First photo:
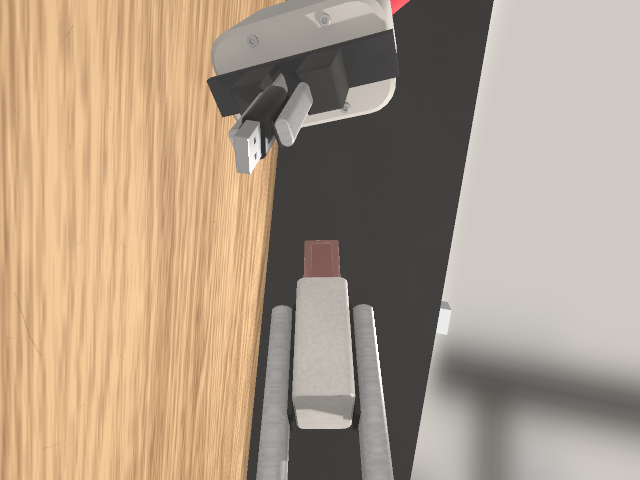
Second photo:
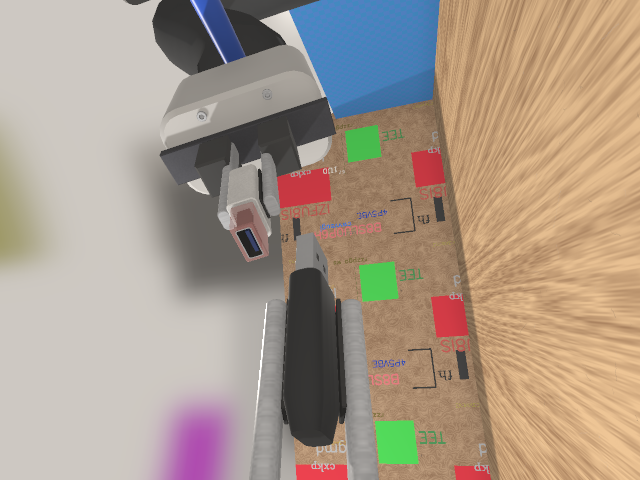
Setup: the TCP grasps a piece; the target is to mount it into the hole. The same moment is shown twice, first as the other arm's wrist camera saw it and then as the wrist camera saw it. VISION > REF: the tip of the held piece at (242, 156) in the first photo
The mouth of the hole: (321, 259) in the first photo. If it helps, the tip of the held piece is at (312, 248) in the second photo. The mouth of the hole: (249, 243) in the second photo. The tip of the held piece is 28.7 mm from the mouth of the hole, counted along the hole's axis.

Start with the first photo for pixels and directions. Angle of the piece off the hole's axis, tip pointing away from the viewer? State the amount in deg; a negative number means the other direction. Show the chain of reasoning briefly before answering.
Tip at (242, 156)
30 mm back along its center line: (268, 116)
If it were straight, that would be at (253, 107)
The difference has a component of 6.5 px away from the viewer
At about 2.63 px/mm, that's 6.5 / 2.63 = 2.5 mm
Its rear end leans asin(2.5 / 30) = 5° that way, so its tip points toward the viewer
=> -5
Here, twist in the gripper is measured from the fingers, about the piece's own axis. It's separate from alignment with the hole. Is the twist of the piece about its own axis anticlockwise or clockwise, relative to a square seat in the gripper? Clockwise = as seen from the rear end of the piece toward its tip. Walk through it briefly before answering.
Across its tip, its midline runs from (234, 155) to (249, 157)
Square in the fingers, that would run from (235, 157) to (249, 154)
So it's rolled about 19° anticlockwise
=> anticlockwise
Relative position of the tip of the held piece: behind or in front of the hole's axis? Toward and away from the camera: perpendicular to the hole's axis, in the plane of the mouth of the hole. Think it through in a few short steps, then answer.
The first photo: tip at (242, 156), hole at (321, 259)
The second photo: tip at (312, 248), hole at (249, 243)
Let g be the gap along the axis, d the offset away from the first photo's camera, and s the offset to the right in the first photo
s ≈ -24.9 mm
In the first photo it looks 30.7 mm out along the axis: 0.76 g - 0.64 d - 0.1 s = 30.7
In the second photo it looks 1.3 mm out along the axis: 0.62 g + 0.67 d + 0.4 s = 1.3
Solving: g = 28.8 mm, d = -9.9 mm
=> in front
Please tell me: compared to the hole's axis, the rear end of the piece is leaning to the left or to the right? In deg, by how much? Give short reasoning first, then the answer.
Tip at (242, 156)
30 mm back along its center line: (268, 116)
If it were straight, that would be at (253, 107)
The difference has a component of 15.7 px to the right
At about 2.89 px/mm, that's 15.7 / 2.89 = 5.4 mm
Its rear end leans asin(5.4 / 30) = 10° that way, so its tip points to the left
=> right, 10 deg
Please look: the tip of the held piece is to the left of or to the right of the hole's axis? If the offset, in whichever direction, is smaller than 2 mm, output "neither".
left
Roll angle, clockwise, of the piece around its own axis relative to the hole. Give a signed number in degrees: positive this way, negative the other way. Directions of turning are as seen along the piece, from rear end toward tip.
-4
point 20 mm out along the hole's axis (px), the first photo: (321, 209)
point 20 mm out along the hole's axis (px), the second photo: (249, 284)
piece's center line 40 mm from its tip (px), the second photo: (312, 405)
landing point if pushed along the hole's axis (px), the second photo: (301, 191)
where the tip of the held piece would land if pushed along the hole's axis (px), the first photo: (226, 224)
